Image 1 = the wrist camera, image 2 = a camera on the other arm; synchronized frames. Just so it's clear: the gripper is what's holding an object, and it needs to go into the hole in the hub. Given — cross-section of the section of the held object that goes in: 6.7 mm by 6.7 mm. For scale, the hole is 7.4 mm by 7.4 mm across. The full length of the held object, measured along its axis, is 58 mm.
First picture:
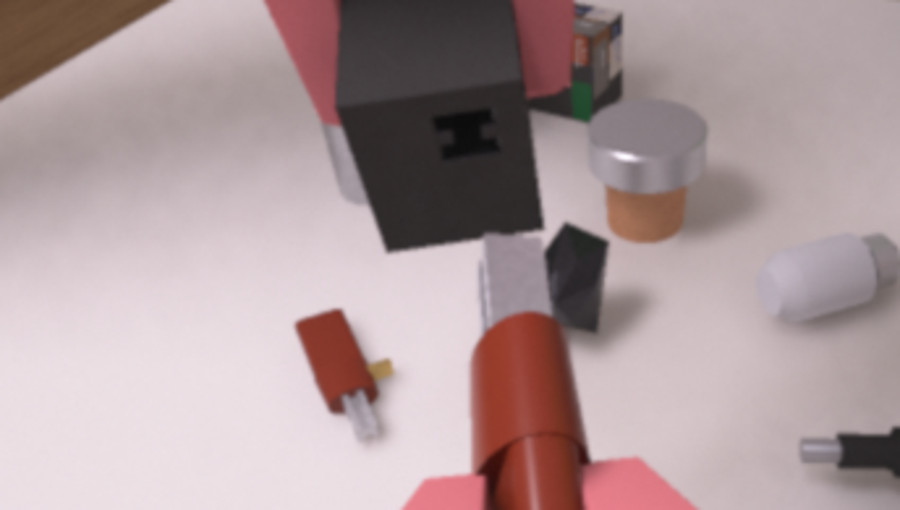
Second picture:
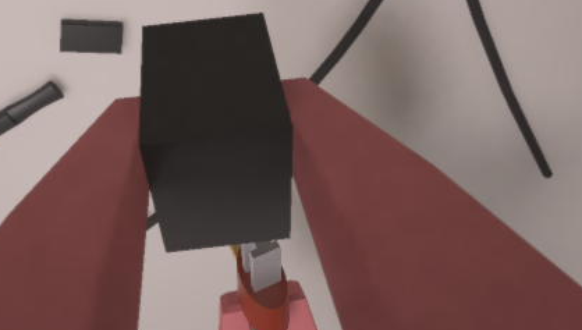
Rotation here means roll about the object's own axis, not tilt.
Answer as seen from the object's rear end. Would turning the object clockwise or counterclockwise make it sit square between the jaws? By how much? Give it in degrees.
counterclockwise, 13°

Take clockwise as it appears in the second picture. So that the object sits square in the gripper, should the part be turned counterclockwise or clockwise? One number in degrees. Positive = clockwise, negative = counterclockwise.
13
